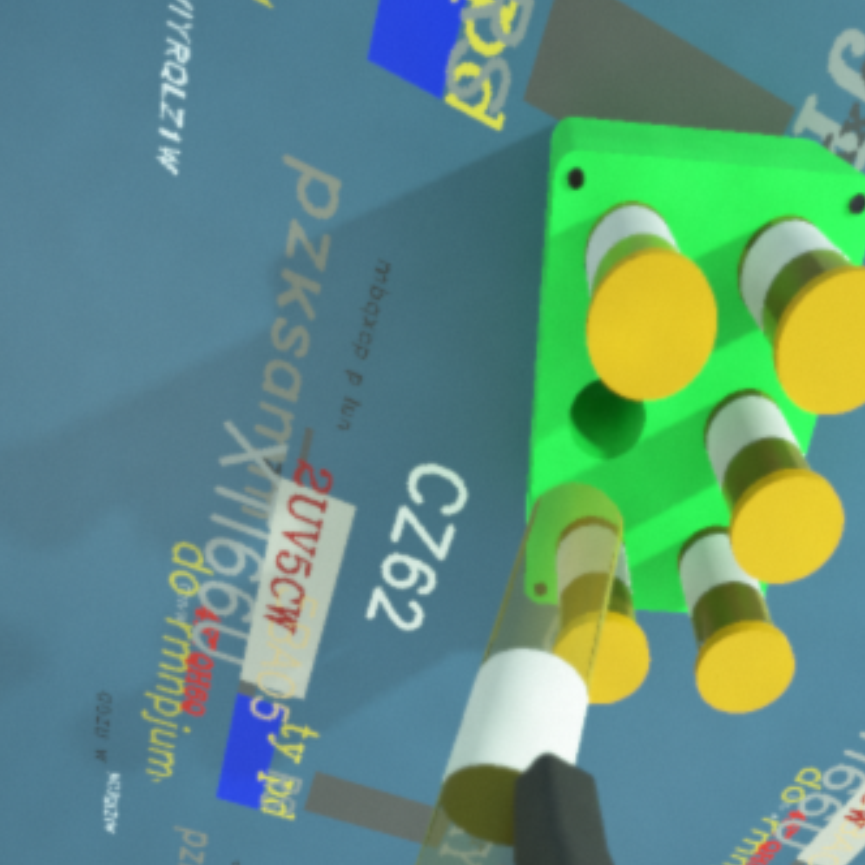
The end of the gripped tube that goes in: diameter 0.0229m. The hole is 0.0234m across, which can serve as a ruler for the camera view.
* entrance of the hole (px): (607, 419)
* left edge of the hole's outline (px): (568, 426)
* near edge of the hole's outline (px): (602, 377)
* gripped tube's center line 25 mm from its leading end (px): (559, 587)
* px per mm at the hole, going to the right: 3.4
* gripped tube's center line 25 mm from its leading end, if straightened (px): (580, 575)
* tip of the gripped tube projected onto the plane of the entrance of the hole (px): (568, 416)
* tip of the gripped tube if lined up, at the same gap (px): (623, 529)

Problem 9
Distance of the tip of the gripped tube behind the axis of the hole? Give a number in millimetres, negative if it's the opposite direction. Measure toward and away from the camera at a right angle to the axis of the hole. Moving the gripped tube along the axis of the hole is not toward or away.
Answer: -2.9

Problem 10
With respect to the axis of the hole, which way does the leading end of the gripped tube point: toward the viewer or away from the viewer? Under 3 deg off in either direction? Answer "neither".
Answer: toward

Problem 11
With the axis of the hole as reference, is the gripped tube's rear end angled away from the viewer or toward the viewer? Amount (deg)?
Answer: away, 6 deg

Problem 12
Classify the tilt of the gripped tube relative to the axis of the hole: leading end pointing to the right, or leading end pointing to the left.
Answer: right
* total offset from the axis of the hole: 11.7 mm
